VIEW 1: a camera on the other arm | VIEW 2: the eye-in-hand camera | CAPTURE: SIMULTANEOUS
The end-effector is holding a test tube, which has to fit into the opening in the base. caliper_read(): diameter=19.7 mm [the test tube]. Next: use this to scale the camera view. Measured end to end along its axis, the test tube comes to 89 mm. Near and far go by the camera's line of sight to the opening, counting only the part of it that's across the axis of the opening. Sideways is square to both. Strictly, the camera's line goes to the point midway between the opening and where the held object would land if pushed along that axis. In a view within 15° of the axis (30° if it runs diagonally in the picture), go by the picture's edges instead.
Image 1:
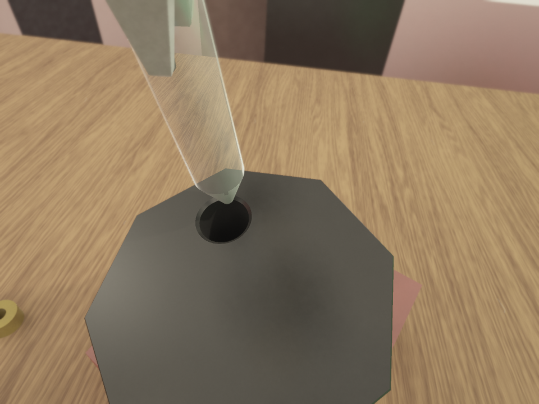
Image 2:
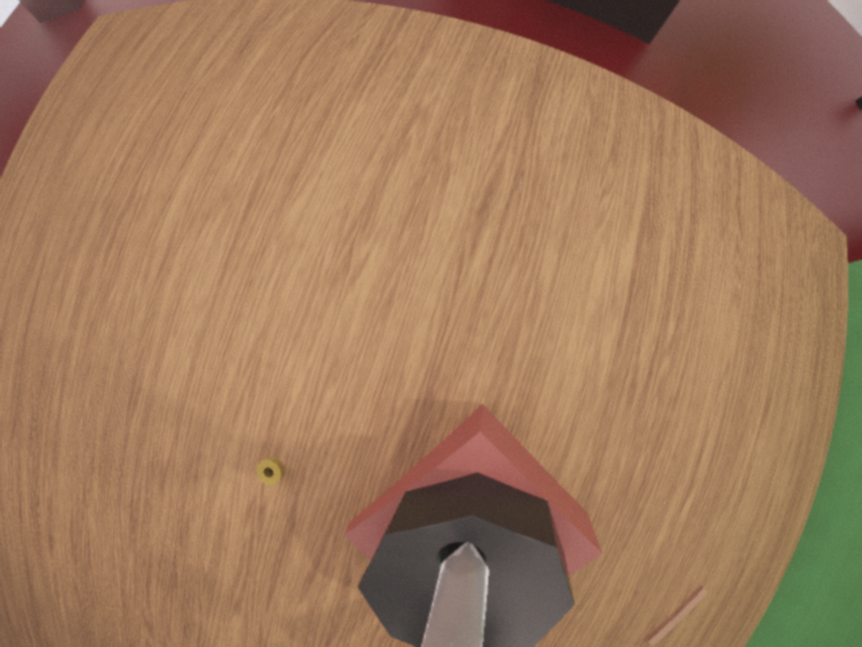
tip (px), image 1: [227, 199]
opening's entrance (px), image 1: [223, 218]
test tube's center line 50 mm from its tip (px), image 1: [194, 104]
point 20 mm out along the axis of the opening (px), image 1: [212, 189]
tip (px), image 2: [468, 546]
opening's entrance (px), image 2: [461, 560]
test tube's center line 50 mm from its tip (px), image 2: [455, 626]
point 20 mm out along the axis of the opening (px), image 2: [456, 588]
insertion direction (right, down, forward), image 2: [0.17, -0.09, 0.98]
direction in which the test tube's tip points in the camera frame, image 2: [0.17, -0.09, 0.98]
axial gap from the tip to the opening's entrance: 0.02 cm
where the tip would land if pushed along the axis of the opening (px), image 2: [468, 546]
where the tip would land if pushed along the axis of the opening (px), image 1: [227, 199]
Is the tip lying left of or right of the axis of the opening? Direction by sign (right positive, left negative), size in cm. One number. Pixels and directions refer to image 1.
0.43
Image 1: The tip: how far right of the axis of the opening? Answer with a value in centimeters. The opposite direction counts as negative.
0.43
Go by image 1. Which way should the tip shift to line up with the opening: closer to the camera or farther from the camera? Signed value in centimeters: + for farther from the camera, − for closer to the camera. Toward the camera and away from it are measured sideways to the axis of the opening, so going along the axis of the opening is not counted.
-0.83
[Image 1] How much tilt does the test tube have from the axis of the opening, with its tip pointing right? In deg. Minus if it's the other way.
0
